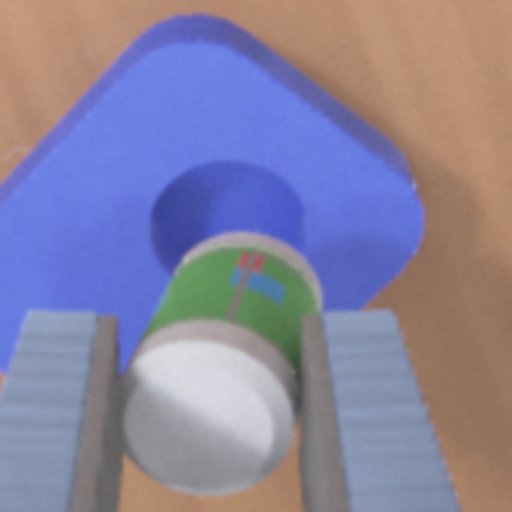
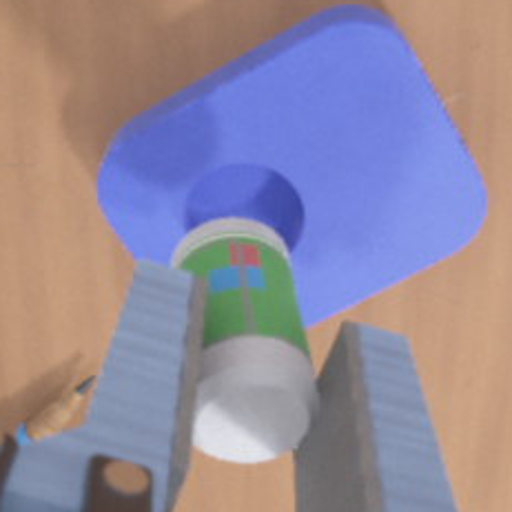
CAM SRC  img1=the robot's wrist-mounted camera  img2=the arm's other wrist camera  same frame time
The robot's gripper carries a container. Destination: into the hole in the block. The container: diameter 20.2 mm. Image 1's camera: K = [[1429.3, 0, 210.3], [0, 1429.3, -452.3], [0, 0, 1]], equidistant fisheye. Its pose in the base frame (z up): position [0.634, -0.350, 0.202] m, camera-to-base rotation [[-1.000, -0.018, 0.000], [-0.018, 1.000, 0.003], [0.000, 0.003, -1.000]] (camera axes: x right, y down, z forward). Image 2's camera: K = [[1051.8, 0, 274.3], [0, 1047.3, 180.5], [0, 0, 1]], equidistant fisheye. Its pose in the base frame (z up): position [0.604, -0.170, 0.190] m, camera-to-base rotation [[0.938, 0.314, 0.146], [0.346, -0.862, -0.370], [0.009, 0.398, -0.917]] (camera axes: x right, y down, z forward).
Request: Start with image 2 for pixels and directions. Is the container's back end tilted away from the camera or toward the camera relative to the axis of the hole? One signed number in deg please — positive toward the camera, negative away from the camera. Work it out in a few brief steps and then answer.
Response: Leading end at (229, 259)
30 mm back along its center line: (246, 380)
If it were straight, that would be at (223, 354)
The difference has a component of 27.0 px away from the camera
At about 5.61 px/mm, that's 27.0 / 5.61 = 4.8 mm
Its back end leans asin(4.8 / 30) = 9° that way, so its leading end points toward the camera
So: -9
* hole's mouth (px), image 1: (228, 230)
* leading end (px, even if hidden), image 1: (248, 295)
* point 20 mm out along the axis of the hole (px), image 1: (229, 297)
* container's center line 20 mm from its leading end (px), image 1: (225, 357)
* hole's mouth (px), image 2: (243, 219)
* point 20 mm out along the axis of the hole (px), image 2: (241, 269)
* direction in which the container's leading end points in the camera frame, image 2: [-0.12, -0.54, 0.83]
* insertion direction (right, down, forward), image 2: [-0.01, -0.40, 0.92]
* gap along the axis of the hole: 18.7 mm
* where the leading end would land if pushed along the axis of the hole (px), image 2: (232, 212)
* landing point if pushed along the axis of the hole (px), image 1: (245, 233)
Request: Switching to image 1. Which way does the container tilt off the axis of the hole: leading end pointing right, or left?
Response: right
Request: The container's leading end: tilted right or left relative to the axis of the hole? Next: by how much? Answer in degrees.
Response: 9° right
